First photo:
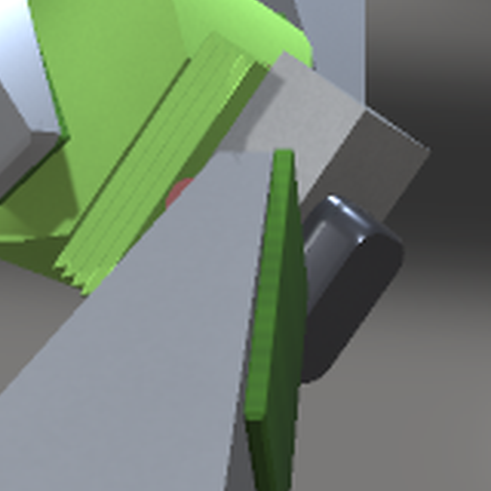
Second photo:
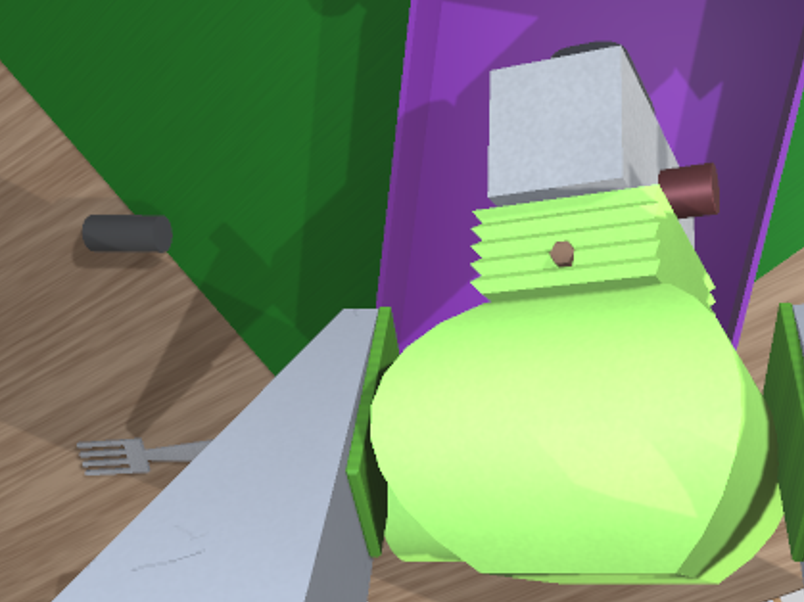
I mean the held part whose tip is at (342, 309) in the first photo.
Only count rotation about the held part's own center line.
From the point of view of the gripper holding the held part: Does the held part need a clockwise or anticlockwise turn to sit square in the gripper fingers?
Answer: clockwise

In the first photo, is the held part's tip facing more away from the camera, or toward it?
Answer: toward

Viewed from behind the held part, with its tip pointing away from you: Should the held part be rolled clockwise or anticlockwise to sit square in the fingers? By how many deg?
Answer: clockwise, 17 degrees

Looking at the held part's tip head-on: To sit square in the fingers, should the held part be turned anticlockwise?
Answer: yes

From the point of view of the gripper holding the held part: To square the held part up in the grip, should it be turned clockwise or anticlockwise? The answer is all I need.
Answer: clockwise
